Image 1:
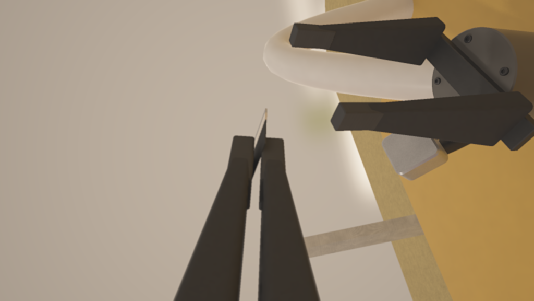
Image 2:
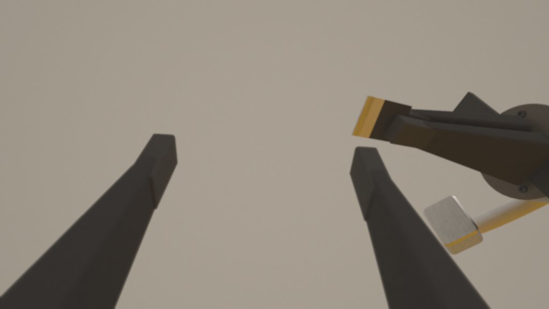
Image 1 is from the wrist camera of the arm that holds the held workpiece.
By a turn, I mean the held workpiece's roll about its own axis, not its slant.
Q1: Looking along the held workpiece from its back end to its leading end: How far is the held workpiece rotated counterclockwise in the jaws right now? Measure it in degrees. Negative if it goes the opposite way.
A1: -14
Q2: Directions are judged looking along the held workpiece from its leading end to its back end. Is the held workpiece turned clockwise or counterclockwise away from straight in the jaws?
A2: counterclockwise
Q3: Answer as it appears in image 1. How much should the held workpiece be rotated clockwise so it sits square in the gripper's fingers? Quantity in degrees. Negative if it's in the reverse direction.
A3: -14
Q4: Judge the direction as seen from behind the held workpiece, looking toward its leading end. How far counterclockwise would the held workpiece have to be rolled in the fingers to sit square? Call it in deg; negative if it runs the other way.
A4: +14
